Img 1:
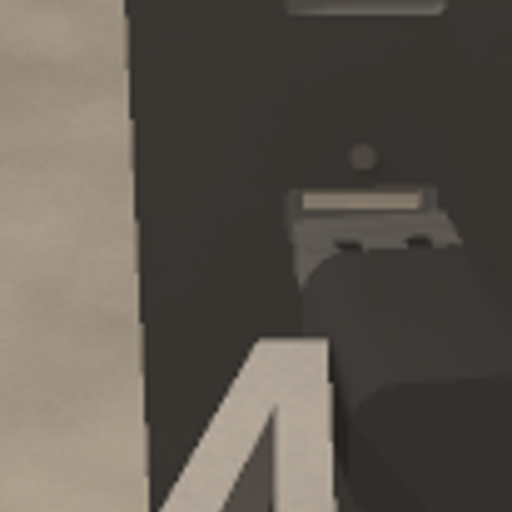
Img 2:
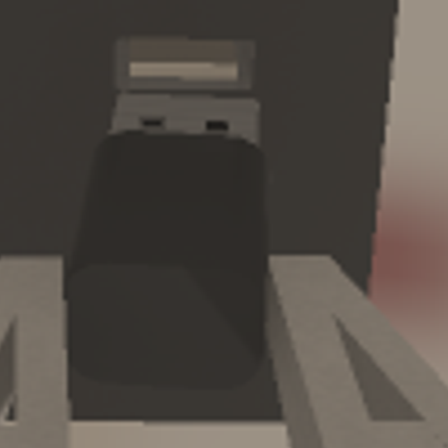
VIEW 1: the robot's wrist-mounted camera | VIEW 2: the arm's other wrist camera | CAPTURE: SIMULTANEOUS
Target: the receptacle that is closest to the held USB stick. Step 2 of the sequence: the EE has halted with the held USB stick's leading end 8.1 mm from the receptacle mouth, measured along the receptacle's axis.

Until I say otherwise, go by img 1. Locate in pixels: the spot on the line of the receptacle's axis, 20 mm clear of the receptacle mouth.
(382, 330)
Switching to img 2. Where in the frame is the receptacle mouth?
(184, 64)
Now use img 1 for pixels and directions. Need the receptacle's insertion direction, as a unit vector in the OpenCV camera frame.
[-0.07, -0.46, 0.88]
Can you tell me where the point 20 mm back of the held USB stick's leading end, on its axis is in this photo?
(419, 358)
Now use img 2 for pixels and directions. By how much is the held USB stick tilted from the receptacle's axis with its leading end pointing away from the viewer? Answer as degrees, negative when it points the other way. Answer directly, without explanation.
-1
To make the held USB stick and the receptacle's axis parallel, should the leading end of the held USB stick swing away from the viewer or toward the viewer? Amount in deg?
1° away
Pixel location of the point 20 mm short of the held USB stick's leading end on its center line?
(173, 236)
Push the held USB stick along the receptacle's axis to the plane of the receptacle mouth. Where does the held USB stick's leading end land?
(183, 80)
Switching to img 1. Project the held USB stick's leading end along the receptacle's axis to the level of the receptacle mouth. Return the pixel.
(362, 198)
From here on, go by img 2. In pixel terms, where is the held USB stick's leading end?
(187, 118)
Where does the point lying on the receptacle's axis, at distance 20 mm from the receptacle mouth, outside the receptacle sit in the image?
(194, 165)
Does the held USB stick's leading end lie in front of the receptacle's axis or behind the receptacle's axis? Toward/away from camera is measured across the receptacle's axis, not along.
behind
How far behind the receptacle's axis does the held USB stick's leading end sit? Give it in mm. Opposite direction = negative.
1
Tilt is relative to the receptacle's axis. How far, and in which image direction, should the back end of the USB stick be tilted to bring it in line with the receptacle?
6° to the right
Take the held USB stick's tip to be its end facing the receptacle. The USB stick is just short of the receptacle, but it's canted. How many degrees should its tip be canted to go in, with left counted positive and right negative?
+6°
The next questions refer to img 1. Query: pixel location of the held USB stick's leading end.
(370, 241)
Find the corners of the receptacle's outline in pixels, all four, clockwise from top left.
(286, 189), (438, 186), (436, 240), (287, 243)
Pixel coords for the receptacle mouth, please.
(362, 215)
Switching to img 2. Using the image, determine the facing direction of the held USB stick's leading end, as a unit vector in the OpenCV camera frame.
[0.10, -0.50, 0.86]
